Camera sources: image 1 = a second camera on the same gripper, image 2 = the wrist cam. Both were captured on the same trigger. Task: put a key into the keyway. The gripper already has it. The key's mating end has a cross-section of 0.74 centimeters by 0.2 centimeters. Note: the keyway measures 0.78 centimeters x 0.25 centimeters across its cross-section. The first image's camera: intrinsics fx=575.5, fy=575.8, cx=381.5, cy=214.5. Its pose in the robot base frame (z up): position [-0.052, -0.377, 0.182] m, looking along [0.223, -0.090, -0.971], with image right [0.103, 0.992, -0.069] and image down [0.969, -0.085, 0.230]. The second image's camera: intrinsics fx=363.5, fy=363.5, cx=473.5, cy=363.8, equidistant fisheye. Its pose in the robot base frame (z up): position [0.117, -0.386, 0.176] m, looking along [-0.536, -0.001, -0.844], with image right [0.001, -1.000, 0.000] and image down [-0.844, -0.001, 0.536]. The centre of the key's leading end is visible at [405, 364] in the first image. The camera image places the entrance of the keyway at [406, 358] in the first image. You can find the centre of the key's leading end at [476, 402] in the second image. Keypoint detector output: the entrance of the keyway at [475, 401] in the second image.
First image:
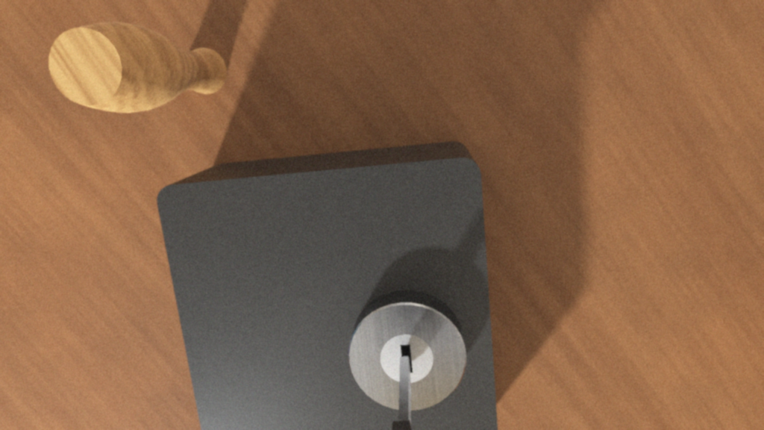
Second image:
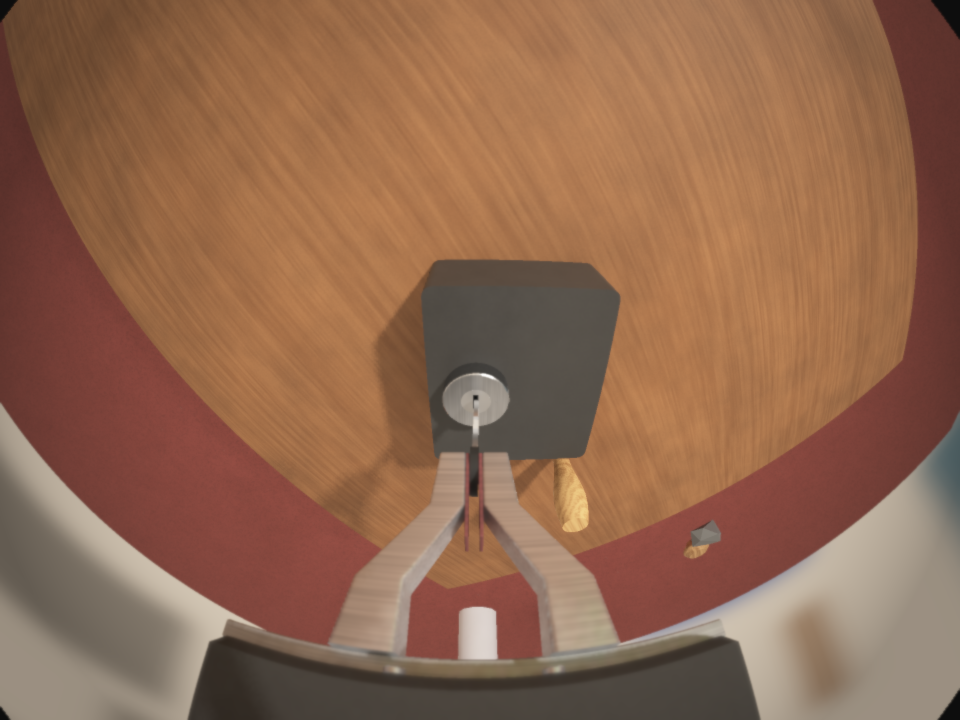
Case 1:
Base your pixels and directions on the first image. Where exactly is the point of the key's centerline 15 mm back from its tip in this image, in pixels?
[405, 396]
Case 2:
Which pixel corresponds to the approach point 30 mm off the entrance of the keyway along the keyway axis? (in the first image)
[402, 428]
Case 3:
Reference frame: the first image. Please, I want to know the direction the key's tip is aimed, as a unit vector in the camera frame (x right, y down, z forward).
[0.04, -0.24, 0.97]
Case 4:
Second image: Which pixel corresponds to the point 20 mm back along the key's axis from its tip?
[475, 432]
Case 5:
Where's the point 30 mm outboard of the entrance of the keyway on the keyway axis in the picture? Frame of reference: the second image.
[476, 450]
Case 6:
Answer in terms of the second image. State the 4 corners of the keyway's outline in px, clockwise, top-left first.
[473, 394], [478, 394], [478, 408], [473, 408]
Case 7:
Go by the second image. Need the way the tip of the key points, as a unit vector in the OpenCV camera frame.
[0.03, -0.53, 0.85]
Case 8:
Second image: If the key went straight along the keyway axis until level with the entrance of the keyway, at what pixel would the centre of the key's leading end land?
[476, 400]
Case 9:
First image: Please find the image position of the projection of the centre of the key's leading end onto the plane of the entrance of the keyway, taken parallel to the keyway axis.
[405, 362]
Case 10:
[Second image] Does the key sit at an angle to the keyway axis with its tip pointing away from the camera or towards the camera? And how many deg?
away, 1°
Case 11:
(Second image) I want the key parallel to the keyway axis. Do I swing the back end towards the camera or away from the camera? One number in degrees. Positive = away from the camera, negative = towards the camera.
1
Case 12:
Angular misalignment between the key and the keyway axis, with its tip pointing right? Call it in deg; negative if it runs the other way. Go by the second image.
2
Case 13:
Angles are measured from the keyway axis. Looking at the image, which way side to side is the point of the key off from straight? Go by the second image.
Right
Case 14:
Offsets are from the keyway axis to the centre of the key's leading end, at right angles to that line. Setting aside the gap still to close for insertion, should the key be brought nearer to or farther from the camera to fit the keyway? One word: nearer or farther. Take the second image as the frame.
farther
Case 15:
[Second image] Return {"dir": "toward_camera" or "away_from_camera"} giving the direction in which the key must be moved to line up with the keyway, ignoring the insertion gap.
{"dir": "away_from_camera"}
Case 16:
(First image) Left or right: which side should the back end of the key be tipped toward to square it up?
Left
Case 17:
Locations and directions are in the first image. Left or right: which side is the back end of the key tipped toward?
Right
